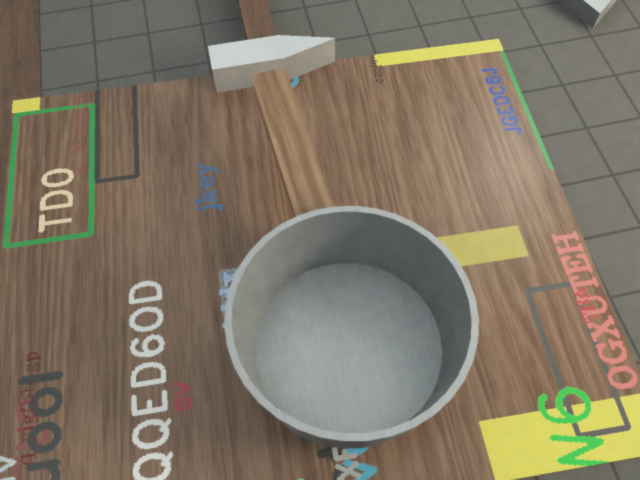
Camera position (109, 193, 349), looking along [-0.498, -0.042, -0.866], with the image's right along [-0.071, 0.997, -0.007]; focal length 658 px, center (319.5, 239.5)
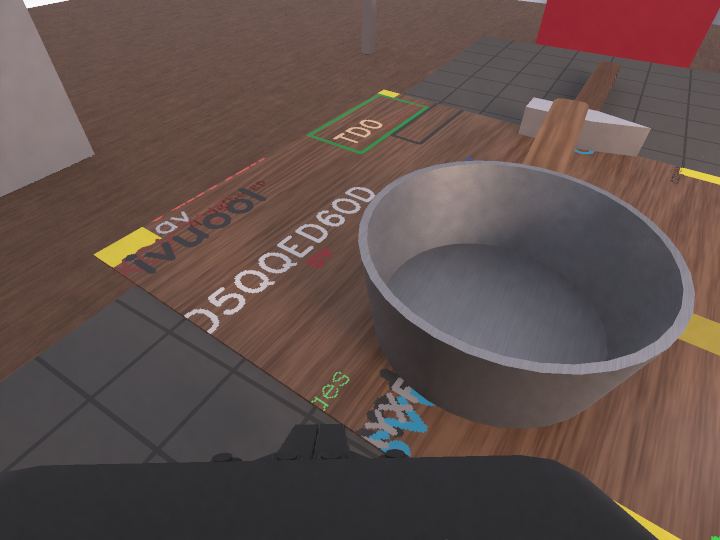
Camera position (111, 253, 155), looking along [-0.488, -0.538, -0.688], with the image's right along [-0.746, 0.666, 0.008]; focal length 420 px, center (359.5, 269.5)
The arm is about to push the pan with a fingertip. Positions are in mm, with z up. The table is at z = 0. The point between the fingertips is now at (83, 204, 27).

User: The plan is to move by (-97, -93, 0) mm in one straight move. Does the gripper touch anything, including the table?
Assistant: Yes
